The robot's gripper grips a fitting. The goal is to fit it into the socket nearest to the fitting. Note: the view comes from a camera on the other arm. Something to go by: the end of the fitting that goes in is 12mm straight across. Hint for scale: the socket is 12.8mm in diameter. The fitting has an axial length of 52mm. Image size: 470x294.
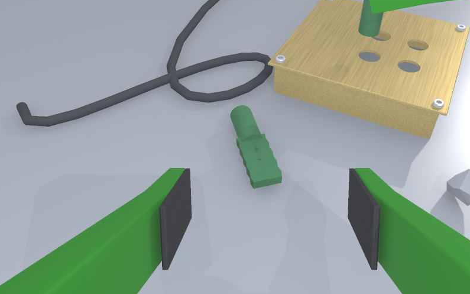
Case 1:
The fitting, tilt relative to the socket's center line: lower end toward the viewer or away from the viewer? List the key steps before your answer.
Lower end at (368, 32)
10 mm back along its center line: (371, 15)
If it were straight, that would be at (371, 16)
The difference has a component of 0.7 px away from the viewer
At about 0.85 px/mm, that's 0.7 / 0.85 = 0.8 mm
Its upper end leans asin(0.8 / 10) = 5° that way, so its lower end points toward the viewer
=> Toward

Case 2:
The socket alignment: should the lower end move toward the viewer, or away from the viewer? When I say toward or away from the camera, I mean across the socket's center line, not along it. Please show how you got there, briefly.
Lower end at (368, 32), socket at (369, 55)
Gap along the axis ≈ 13.6 mm
Pushed straight in, it lands at (364, 52)
Its miss has a component of 2.3 px away from the viewer
Scale that way ≈ 0.91 px/mm
Offset = 2.3 / 0.91 = 2.5 mm
=> Toward
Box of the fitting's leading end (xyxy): [358, 28, 378, 36]
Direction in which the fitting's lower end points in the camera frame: [-0.05, 0.78, 0.62]
